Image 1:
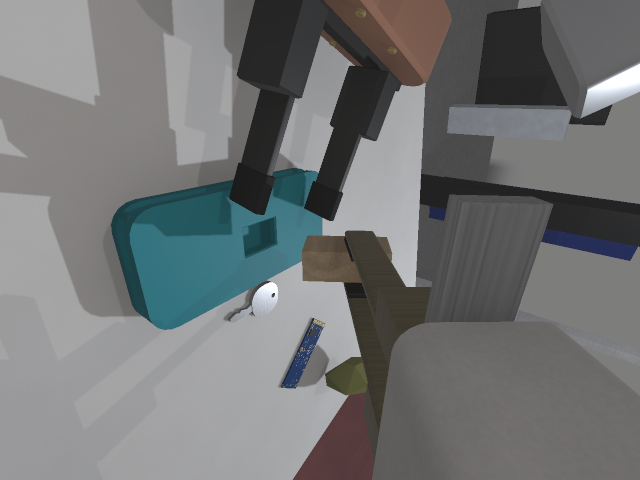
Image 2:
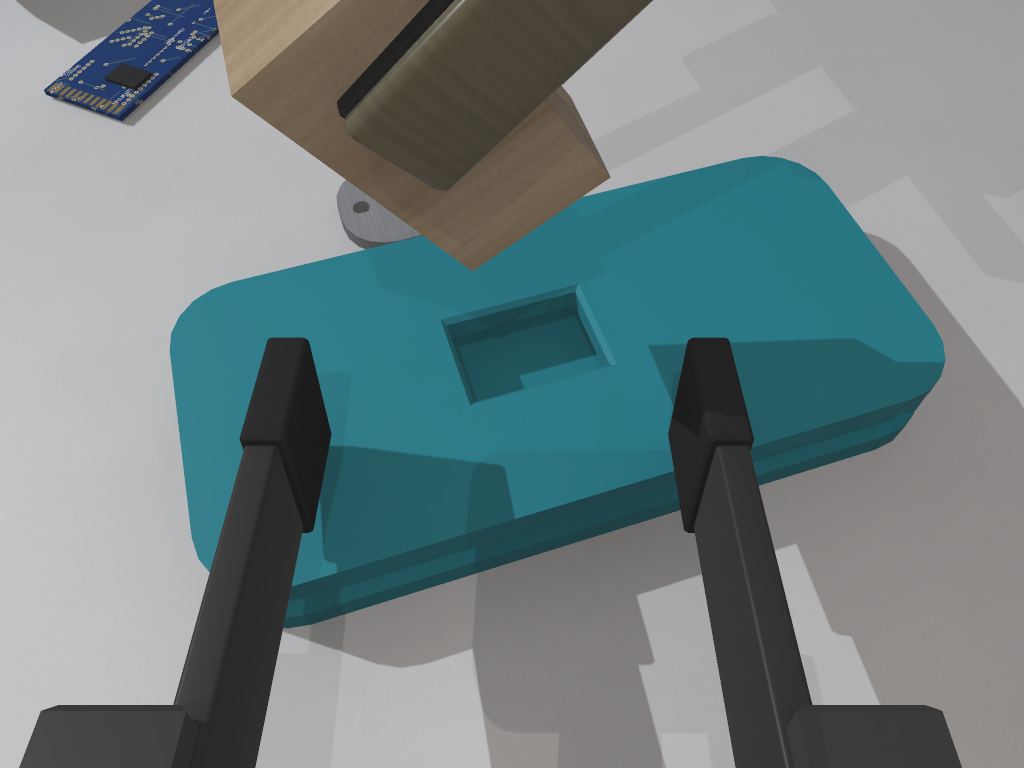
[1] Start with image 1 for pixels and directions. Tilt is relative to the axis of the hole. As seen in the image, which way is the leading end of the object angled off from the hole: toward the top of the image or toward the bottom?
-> bottom

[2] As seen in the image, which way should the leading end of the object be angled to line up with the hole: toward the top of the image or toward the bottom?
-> top

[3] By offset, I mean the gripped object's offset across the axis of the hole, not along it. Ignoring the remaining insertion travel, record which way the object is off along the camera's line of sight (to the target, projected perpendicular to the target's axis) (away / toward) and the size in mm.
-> Away, 1.4 mm

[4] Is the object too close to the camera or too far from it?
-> Too far

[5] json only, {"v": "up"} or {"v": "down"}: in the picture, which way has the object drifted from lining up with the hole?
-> {"v": "down"}

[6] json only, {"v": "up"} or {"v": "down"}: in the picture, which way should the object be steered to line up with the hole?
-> {"v": "up"}

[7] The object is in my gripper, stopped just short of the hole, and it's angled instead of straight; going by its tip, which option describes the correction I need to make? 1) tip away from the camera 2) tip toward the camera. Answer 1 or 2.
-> 1
